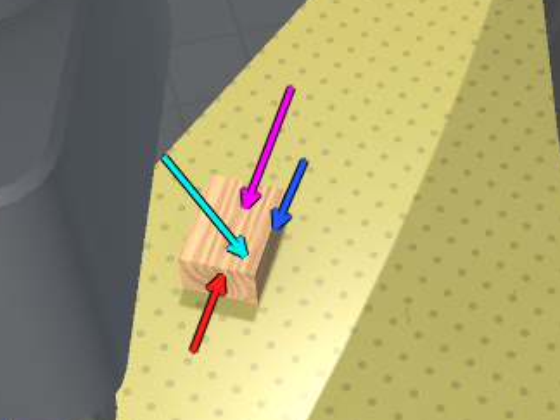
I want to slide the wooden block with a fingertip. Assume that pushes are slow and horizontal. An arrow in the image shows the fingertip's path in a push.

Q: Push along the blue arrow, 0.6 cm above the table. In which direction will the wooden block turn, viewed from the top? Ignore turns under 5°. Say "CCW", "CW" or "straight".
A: CW
